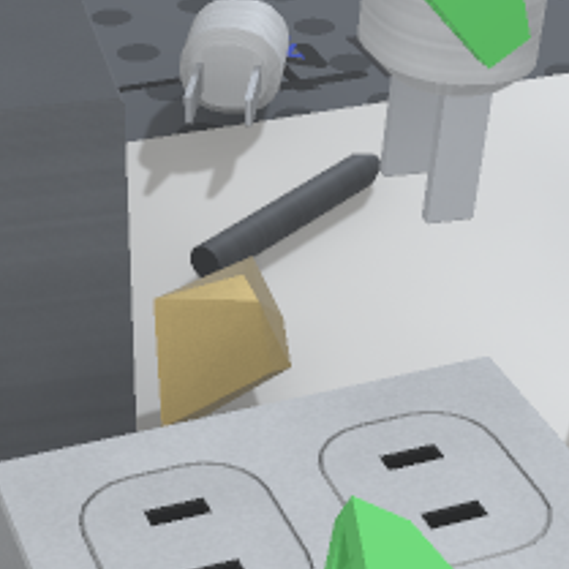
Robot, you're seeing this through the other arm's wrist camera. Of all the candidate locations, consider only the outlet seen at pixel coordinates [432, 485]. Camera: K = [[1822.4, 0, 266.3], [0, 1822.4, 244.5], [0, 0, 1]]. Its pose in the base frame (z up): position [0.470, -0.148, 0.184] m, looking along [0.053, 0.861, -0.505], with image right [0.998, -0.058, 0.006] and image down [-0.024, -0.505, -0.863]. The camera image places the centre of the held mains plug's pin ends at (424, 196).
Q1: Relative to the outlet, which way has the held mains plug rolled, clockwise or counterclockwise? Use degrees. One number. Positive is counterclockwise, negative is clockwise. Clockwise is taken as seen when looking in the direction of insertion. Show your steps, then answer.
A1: Across its tip, its midline runs from (402, 198) to (447, 194)
Matched to the outlet, that would run from (402, 198) to (447, 194)
So it's rolled about 0°
So: 0

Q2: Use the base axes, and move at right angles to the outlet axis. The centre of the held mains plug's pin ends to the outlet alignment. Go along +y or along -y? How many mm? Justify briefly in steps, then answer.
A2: Move right ≈ 3.2 mm, along [0.99, -0.17, 0.00]
Move farther from the camera ≈ -13.5 mm, along [0.17, 0.99, 0.00]
y: 3.2 × -0.17 + -13.5 × 0.99 = -13.9 mm
So: -y, 13.9 mm

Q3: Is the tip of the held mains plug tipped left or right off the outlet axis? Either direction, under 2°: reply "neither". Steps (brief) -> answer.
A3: Tip at (424, 196)
20 mm back along its center line: (445, 49)
If it were straight, that would be at (433, 50)
The difference has a component of 12.4 px right
At about 8.38 px/mm, that's 12.4 / 8.38 = 1.5 mm
Its top leans asin(1.5 / 20) = 4° that way, so its tip points left
So: Left

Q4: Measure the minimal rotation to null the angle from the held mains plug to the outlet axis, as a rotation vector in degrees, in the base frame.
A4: [1, -4, 0]

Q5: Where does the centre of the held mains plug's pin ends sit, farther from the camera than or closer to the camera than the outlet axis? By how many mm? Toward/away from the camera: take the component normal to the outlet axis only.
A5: Farther, 13.5 mm

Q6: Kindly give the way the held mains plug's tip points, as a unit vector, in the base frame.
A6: [-0.08, -0.02, -1.00]

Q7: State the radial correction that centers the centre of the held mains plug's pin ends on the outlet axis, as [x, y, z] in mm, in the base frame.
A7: [0.9, -13.9, 0.0]

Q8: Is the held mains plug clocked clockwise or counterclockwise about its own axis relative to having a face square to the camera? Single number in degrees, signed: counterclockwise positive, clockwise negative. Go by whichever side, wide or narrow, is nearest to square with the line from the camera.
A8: 29

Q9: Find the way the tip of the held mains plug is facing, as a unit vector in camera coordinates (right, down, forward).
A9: [-0.08, 0.87, 0.48]

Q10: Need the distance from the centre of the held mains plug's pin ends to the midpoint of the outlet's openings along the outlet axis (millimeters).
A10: 34.7 mm

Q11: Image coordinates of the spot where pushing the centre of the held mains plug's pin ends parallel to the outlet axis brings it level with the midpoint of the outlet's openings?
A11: (412, 421)

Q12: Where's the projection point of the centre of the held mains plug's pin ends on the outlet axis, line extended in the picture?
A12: (447, 252)

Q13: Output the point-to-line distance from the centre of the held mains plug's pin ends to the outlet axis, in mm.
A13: 13.9 mm
